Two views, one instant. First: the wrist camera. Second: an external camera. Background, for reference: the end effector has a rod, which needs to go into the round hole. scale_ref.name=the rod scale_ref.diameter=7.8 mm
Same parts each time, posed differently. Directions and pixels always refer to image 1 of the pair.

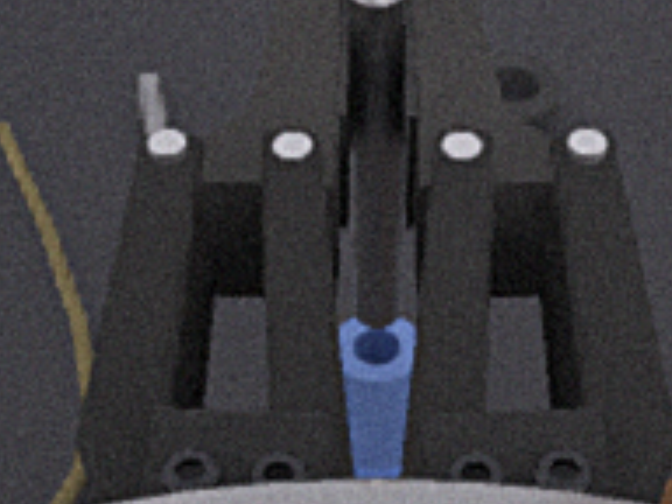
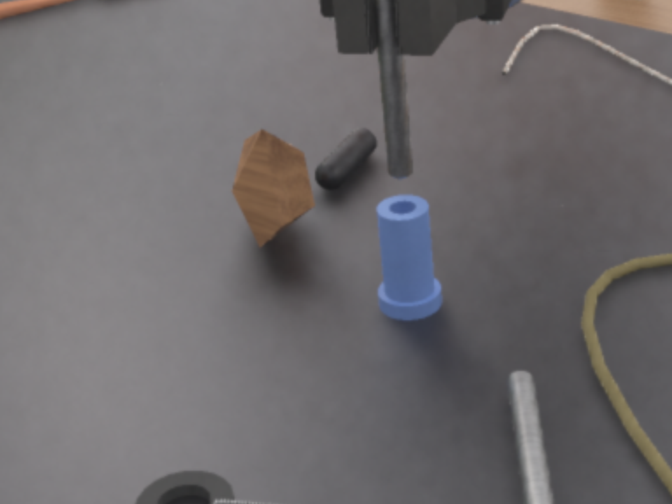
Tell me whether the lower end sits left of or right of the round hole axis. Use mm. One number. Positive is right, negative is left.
0.0

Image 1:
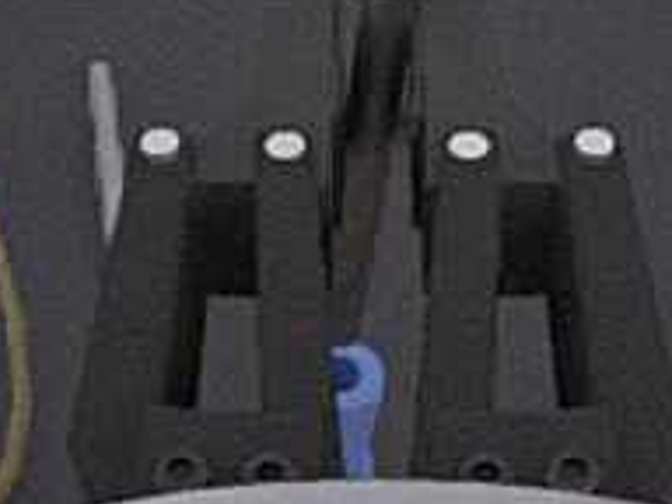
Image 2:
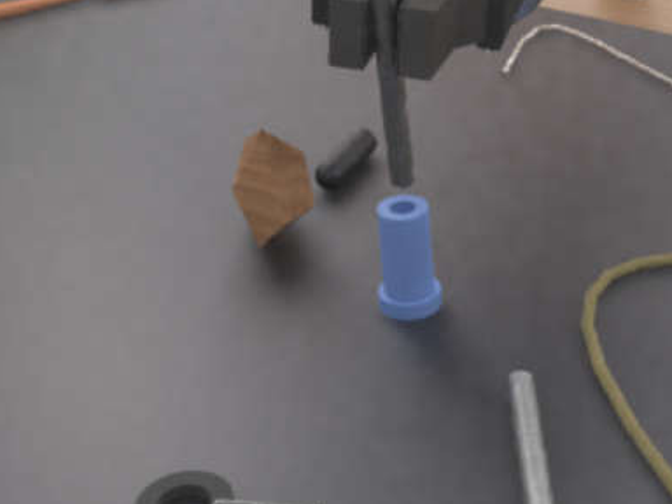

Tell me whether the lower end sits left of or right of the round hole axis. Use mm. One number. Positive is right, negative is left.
-1.1
